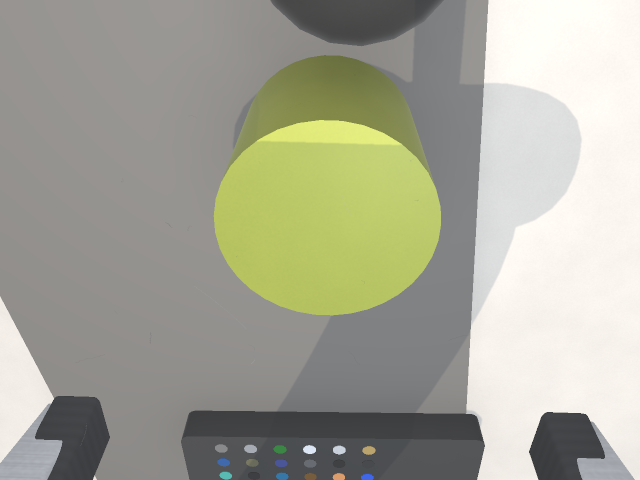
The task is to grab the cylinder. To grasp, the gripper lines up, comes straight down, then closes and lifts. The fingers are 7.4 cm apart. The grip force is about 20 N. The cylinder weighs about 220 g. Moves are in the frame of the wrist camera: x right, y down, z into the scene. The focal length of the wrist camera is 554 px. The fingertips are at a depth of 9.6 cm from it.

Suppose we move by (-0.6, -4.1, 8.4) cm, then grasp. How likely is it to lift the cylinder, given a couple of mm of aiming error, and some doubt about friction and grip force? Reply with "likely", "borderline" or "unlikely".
unlikely

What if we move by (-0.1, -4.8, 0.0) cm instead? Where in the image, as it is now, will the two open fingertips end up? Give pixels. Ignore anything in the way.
(98, 142) and (527, 155)

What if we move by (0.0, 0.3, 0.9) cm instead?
(124, 416) and (516, 429)
